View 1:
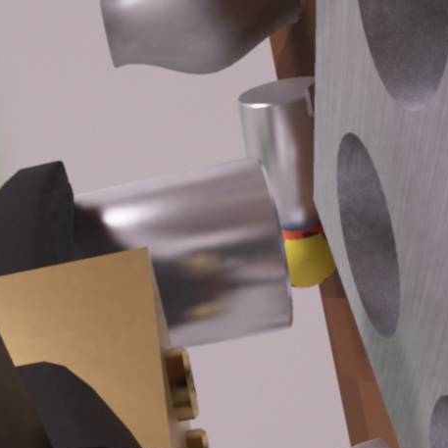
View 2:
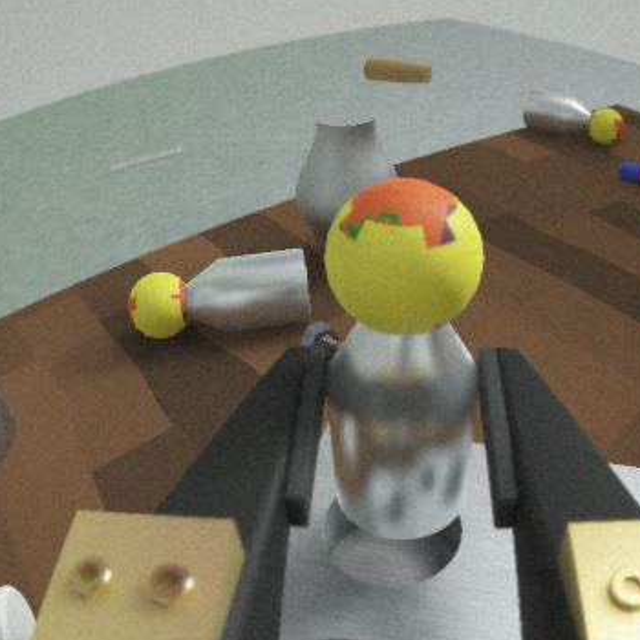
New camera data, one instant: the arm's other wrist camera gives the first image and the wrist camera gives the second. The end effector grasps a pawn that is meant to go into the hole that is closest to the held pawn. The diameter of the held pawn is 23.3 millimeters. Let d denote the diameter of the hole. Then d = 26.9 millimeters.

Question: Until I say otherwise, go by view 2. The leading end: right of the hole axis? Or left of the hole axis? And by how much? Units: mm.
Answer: 1.7 mm right
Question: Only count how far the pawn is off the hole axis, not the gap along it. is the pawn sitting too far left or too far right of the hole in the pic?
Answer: too far right
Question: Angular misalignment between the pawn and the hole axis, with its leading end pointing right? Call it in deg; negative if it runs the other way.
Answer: 0
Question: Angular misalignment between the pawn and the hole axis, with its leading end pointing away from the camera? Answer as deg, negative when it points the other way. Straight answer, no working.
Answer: 0
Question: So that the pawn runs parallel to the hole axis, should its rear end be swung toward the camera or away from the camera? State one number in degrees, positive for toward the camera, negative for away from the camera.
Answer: 0
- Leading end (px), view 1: (273, 242)
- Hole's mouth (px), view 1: (365, 236)
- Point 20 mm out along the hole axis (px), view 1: (210, 266)
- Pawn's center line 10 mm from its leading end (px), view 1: (197, 257)
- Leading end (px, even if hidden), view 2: (401, 488)
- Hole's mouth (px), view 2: (392, 527)
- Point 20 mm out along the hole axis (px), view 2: (391, 457)
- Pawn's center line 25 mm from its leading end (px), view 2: (402, 382)
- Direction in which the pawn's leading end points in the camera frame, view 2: [-0.01, 0.76, 0.66]
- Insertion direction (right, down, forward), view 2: [-0.01, 0.75, 0.66]
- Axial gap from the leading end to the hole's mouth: 11.5 mm
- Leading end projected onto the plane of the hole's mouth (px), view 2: (401, 526)
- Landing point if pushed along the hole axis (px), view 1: (364, 224)
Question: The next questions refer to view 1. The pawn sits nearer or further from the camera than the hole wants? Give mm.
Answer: Nearer, 0.9 mm.
